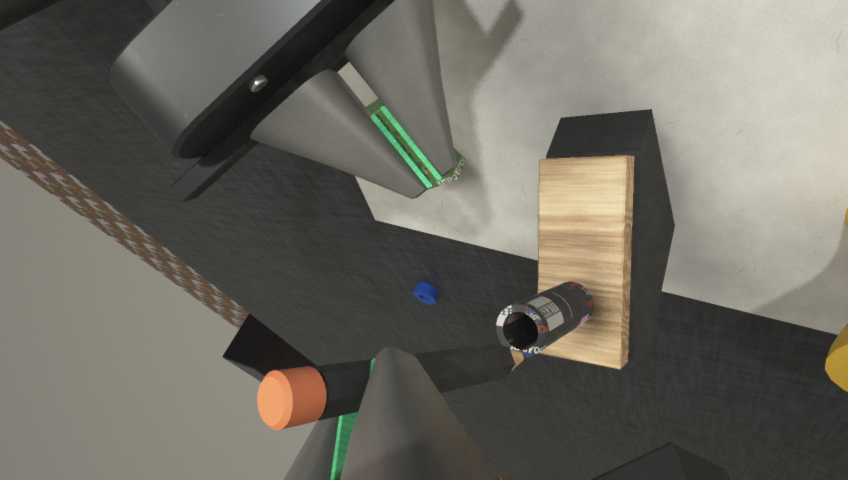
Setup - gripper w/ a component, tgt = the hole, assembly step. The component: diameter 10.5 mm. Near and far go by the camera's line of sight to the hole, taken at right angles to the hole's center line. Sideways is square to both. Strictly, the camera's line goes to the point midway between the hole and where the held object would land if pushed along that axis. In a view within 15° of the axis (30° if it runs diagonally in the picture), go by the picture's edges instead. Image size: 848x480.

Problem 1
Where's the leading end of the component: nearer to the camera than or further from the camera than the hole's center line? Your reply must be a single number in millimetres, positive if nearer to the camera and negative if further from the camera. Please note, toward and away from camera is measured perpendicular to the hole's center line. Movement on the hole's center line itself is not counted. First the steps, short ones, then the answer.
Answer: Leading end at [525, 356], hole at [520, 330]
Gap along the axis ≈ 7.5 mm
Pushed straight in, it lands at [534, 350]
Its miss has a component of 2.7 px nearer to the camera
Scale that way ≈ 2.57 px/mm
Offset = 2.7 / 2.57 = 1.1 mm
So: 1.1

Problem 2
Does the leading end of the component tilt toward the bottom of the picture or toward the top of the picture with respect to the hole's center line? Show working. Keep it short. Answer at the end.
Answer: Leading end at [525, 356]
50 mm back along its center line: [427, 373]
If it were straight, that would be at [436, 412]
The difference has a component of 38.4 px toward the top of the picture
At about 4.2 px/mm, that's 38.4 / 4.2 = 9.1 mm
Its tail end leans asin(9.1 / 50) = 10° that way, so its leading end points toward the bottom of the picture
So: Down

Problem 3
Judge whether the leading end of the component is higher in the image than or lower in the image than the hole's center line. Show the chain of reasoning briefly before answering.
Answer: Leading end at [525, 356], hole at [520, 330]
Gap along the axis ≈ 7.5 mm
Pushed straight in, it lands at [534, 350]
Its miss has a component of 24.0 px toward the bottom of the picture
Scale that way ≈ 3.06 px/mm
Offset = 24.0 / 3.06 = 7.8 mm
So: Lower
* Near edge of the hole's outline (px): [534, 322]
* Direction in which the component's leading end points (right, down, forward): [0.64, 0.09, 0.76]
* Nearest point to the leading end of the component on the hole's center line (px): [509, 336]
